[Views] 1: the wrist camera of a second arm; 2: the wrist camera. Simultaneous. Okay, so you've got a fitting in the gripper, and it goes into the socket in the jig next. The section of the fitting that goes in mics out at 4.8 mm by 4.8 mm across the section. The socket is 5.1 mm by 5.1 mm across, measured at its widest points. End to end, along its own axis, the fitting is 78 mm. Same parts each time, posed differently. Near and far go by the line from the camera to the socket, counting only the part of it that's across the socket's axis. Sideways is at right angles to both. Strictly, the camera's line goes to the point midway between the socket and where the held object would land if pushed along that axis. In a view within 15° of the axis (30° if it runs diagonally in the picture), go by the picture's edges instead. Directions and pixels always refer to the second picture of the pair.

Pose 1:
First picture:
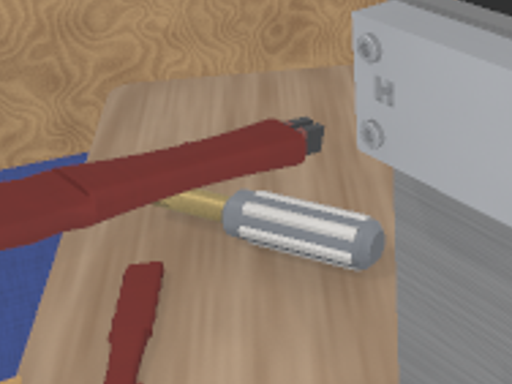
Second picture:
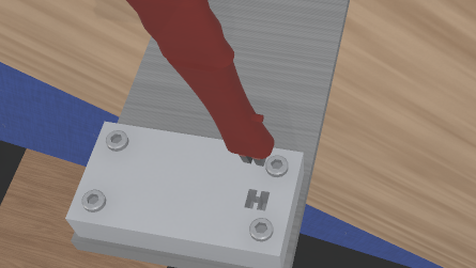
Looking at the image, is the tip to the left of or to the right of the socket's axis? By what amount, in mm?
Right, 1.5 mm
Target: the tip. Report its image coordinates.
(256, 155)

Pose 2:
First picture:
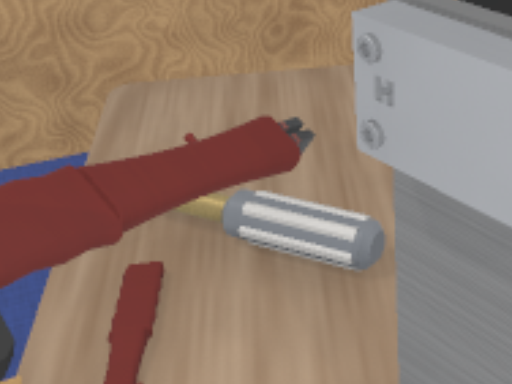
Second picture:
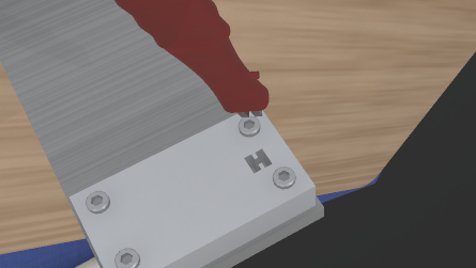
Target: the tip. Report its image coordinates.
(252, 107)

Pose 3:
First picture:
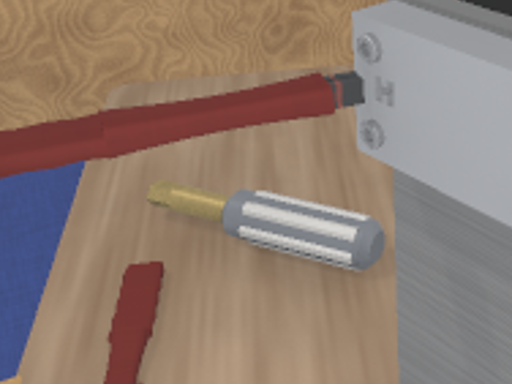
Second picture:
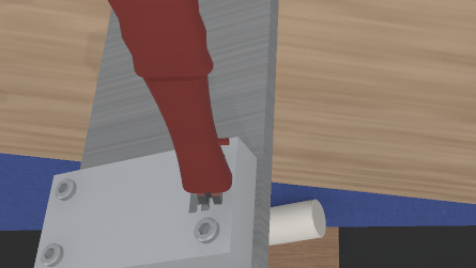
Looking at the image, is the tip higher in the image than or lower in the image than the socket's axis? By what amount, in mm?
Higher, 2.7 mm
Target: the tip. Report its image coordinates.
(211, 195)
